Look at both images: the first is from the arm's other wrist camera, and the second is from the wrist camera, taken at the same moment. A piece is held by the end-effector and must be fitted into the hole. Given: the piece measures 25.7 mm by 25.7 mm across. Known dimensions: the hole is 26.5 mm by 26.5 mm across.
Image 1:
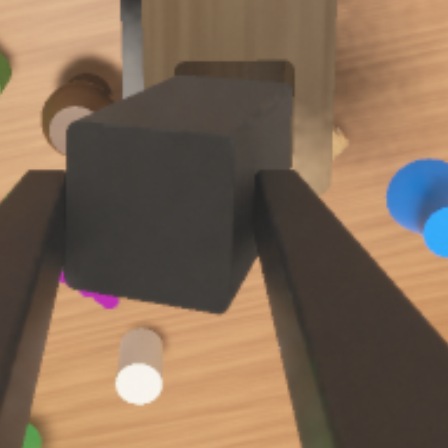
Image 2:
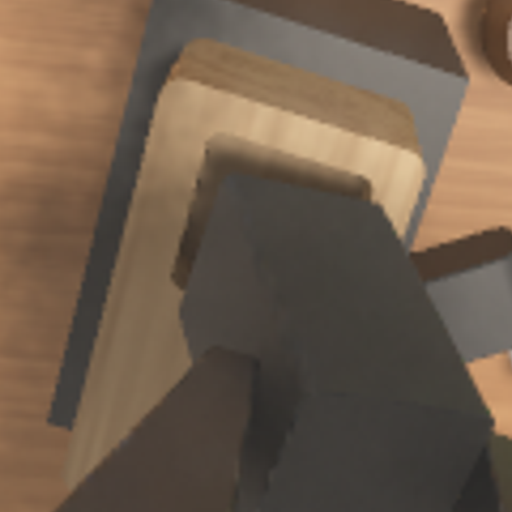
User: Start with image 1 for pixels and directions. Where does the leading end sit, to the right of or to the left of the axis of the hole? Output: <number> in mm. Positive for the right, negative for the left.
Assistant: -2
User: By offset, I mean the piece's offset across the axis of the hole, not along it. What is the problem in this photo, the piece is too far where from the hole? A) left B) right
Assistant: A
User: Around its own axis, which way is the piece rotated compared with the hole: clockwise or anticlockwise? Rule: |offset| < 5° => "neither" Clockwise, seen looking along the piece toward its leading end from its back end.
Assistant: neither
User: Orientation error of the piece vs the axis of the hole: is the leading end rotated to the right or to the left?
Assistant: Right
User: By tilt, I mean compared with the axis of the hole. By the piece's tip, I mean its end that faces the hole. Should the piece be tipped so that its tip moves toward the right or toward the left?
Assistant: Its tip should move toward the left.
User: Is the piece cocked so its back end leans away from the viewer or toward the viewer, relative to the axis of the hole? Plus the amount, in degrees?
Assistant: Toward, 13°
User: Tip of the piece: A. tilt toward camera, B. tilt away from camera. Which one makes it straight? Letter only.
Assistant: A
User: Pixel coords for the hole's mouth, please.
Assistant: [234, 118]
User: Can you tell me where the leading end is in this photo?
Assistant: [228, 139]
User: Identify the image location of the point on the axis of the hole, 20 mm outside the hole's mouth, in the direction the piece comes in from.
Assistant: [241, 153]
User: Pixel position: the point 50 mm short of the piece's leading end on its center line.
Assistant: [149, 211]
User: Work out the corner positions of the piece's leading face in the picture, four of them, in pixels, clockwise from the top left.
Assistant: [171, 74], [293, 83], [288, 208], [168, 193]
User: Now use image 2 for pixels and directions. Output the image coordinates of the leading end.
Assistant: [280, 261]
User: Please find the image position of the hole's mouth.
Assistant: [270, 234]
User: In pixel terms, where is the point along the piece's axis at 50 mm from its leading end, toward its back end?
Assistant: [364, 475]
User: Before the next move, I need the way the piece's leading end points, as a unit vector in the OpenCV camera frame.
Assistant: [-0.26, -0.63, 0.74]
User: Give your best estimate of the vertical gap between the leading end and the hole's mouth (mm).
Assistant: 12 mm
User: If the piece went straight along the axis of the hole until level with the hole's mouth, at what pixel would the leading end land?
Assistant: [283, 237]
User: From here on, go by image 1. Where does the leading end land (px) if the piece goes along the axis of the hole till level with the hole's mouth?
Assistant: [225, 118]
